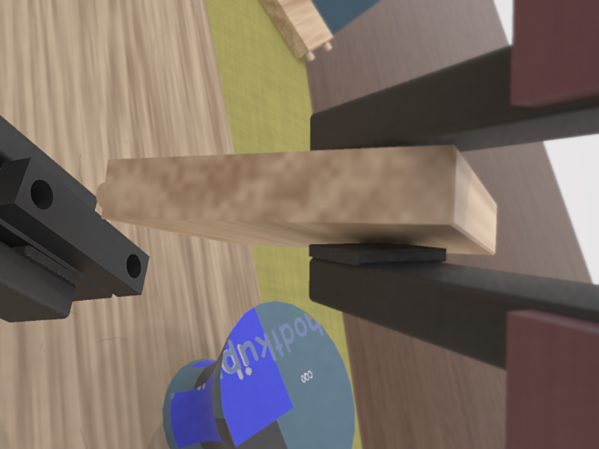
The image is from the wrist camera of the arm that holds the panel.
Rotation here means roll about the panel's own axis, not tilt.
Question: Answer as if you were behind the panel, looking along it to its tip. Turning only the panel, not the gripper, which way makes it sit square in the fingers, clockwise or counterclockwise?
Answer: counterclockwise
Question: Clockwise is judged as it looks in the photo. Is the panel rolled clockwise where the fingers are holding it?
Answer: yes
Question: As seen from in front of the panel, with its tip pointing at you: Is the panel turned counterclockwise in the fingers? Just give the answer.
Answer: yes
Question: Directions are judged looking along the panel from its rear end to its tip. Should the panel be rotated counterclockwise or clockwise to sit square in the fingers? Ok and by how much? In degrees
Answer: 9.0° counterclockwise
